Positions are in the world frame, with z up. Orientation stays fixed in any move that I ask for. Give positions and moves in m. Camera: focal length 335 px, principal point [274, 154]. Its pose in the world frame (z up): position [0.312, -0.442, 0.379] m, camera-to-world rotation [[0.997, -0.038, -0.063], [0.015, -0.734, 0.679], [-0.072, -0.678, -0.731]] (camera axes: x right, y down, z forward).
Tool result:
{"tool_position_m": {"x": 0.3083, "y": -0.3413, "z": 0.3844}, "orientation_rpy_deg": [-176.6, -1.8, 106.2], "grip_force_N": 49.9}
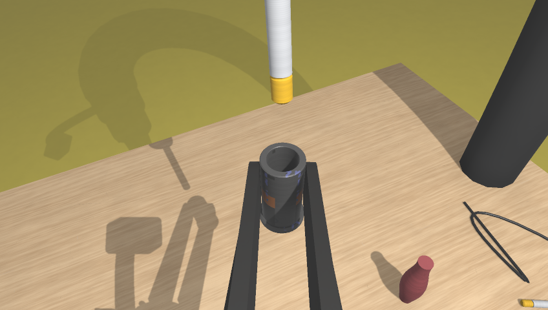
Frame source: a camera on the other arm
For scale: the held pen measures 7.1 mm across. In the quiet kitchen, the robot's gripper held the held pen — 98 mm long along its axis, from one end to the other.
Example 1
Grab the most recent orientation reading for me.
[-176.6, -1.8, 106.2]
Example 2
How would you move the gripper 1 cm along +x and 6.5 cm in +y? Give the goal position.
{"x": 0.3183, "y": -0.2763, "z": 0.3844}
